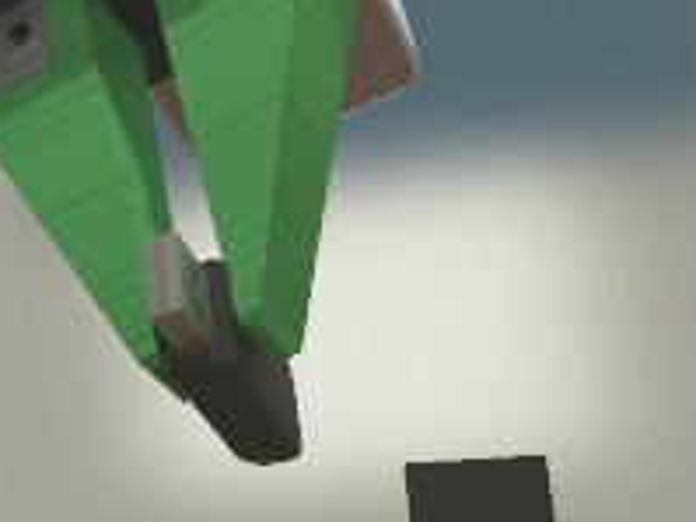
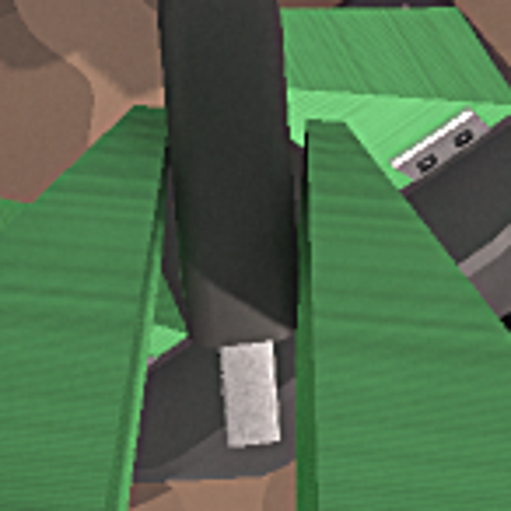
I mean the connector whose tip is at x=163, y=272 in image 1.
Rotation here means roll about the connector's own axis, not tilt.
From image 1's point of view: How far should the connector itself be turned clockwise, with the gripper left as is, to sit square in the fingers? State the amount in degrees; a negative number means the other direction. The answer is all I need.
-7.4

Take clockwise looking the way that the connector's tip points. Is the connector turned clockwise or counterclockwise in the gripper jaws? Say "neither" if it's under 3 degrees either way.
Counterclockwise

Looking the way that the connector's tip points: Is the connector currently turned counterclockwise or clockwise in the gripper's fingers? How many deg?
Counterclockwise, 7.4 degrees
